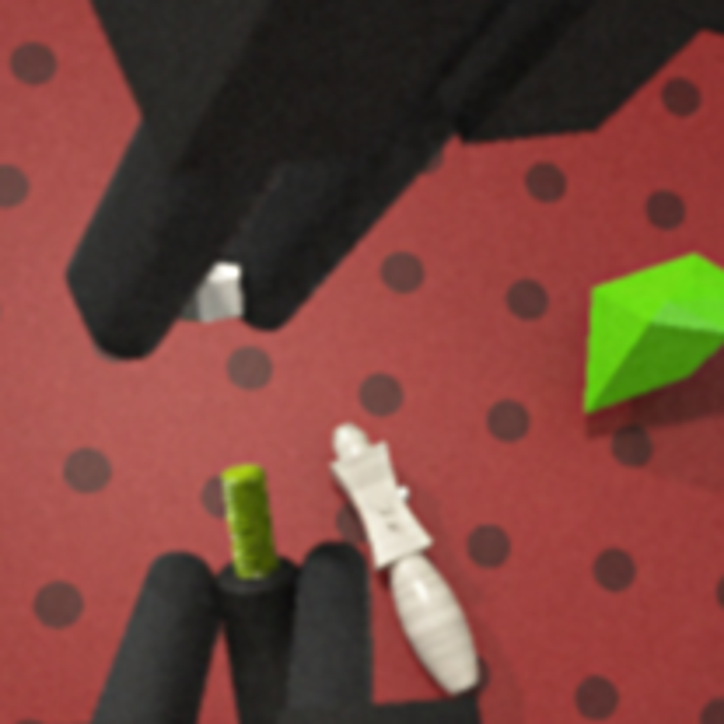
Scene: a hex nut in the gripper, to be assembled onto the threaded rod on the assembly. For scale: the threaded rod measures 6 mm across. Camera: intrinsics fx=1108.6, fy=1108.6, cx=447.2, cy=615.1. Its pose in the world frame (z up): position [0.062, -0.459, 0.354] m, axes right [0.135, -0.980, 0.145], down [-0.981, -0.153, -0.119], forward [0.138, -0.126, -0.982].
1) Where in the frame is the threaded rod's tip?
[244, 472]
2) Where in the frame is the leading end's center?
[203, 313]
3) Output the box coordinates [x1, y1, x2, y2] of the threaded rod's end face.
[222, 465, 265, 480]
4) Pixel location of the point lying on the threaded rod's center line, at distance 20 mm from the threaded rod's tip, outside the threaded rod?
[223, 322]
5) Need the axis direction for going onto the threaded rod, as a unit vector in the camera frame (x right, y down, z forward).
[0.04, 0.88, 0.47]
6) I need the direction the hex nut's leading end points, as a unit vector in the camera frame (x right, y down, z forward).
[0.00, 0.89, 0.46]
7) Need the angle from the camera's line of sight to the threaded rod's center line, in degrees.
70
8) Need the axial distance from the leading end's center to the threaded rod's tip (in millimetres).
20.6
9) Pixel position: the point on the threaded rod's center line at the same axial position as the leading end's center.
[223, 317]
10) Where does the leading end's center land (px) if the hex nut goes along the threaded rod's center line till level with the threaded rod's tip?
[225, 465]
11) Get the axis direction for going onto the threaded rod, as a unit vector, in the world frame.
[-0.80, -0.24, -0.56]
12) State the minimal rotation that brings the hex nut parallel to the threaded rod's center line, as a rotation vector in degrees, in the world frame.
[-1, 0, 2]
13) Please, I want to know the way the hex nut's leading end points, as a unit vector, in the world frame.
[-0.80, -0.20, -0.56]
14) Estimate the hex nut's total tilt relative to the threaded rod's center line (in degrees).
2
